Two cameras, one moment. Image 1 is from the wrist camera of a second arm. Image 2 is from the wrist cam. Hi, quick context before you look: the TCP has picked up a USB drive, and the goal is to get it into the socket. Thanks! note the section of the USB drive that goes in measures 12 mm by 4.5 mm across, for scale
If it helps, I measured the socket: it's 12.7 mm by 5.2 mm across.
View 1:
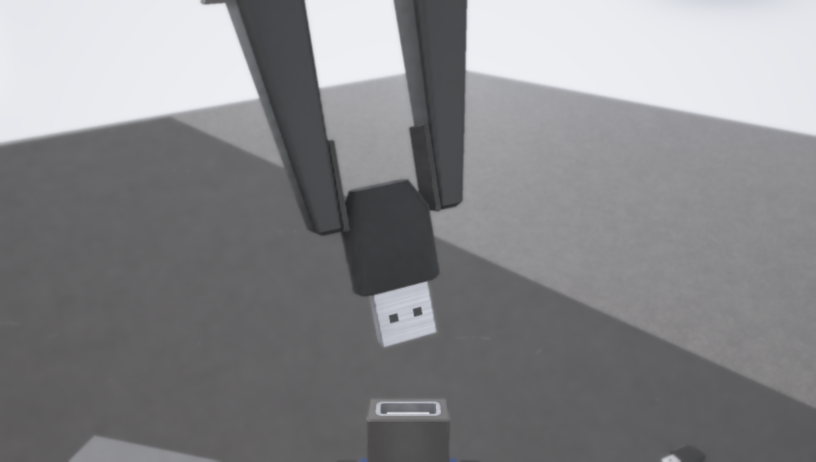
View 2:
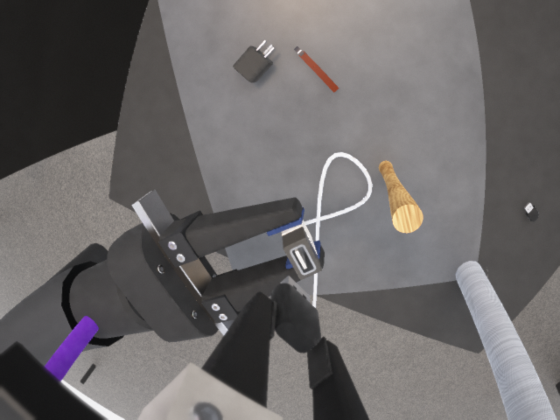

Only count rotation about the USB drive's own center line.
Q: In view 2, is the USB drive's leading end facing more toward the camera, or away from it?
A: away
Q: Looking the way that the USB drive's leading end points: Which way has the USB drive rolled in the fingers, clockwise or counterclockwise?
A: clockwise
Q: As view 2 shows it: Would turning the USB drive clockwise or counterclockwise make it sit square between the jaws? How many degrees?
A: counterclockwise, 6°
